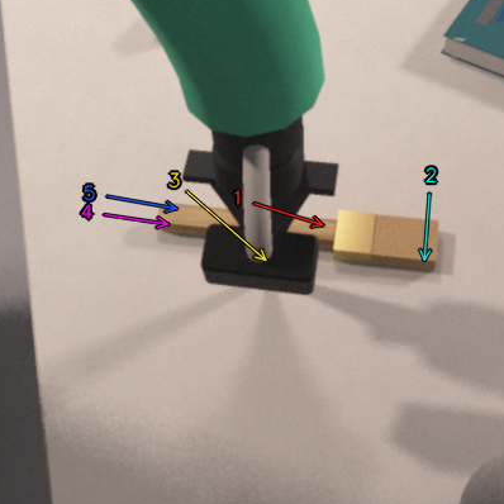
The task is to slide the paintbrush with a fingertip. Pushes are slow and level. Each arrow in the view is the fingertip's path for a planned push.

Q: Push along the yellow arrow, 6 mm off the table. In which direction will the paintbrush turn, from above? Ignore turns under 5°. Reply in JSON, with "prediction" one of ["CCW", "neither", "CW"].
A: {"prediction": "CCW"}
